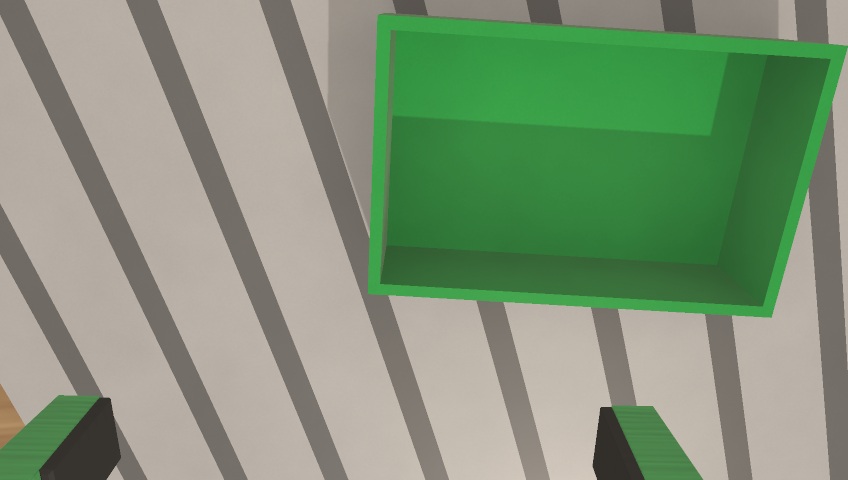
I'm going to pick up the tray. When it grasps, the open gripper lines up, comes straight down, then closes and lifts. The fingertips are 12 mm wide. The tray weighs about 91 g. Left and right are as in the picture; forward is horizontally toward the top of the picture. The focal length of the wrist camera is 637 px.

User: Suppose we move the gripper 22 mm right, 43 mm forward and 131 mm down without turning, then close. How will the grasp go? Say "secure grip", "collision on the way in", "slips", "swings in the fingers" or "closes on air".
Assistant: secure grip

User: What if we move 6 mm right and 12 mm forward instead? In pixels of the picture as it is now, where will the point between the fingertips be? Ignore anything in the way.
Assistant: (394, 363)
